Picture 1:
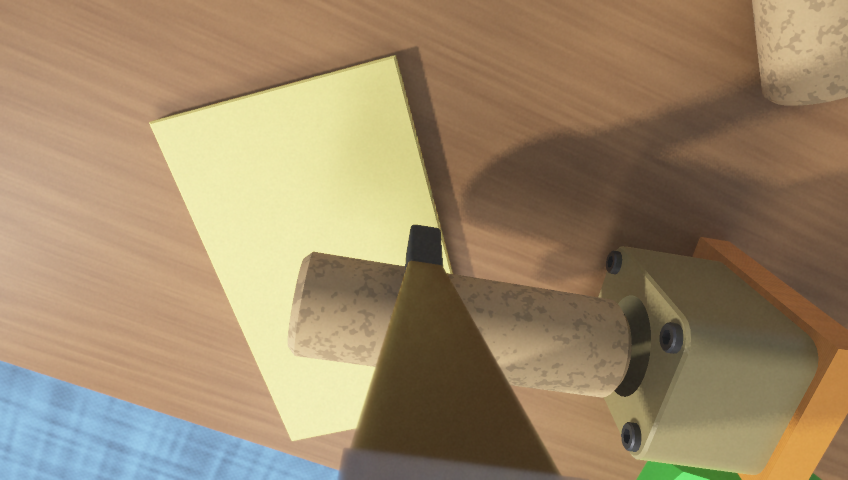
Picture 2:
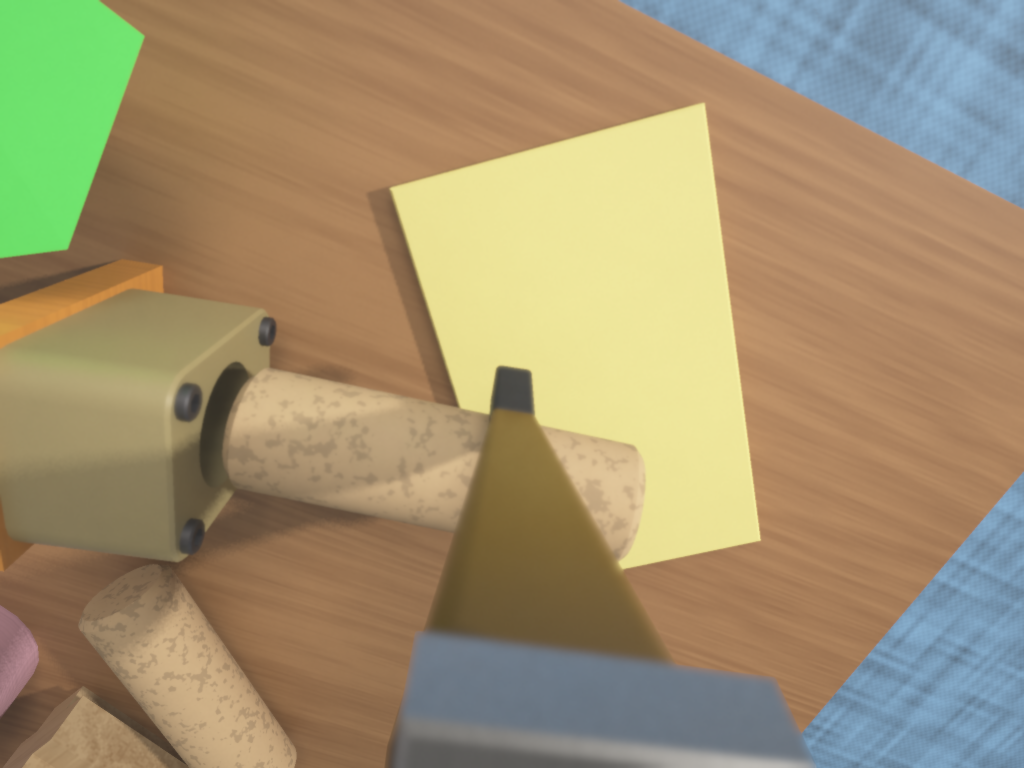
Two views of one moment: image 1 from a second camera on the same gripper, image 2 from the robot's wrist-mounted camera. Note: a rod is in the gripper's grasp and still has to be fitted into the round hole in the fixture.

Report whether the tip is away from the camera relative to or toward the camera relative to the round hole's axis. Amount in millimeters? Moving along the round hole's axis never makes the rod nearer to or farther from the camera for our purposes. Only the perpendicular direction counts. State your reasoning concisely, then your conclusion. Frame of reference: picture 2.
Picture 2: tip at (247, 425), round hole at (227, 424)
Picture 1: tip at (609, 348), round hole at (625, 345)
Let g be the gap along the axis, d the offset away from picture 2's camera, and s the offset downward in picture 2
s ≈ -0.2 mm
In picture 2 it looks 3.9 mm out along the axis: 0.94 g + 0.33 d = 3.9
In picture 1 it looks 1.4 mm across the axis (down is positive): -0.86 d - 0.5 s = 1.4
Solving: g = 4.7 mm, d = -1.5 mm
=> Toward, 1.5 mm

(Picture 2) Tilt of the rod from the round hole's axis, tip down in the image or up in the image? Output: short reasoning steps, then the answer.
Tip at (247, 425)
50 mm back along its center line: (478, 474)
If it were straight, that would be at (480, 459)
The difference has a component of 14.7 px down in the image
At about 4.68 px/mm, that's 14.7 / 4.68 = 3.1 mm
Its back end leans asin(3.1 / 50) = 4° that way, so its tip points up in the image
=> Up

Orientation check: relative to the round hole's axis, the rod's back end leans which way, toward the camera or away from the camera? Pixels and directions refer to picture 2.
Toward
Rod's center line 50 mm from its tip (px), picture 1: (427, 321)
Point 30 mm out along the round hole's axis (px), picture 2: (367, 444)
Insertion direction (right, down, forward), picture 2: [-0.99, -0.15, -0.07]
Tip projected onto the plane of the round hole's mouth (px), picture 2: (225, 422)
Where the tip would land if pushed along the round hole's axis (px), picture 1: (626, 350)
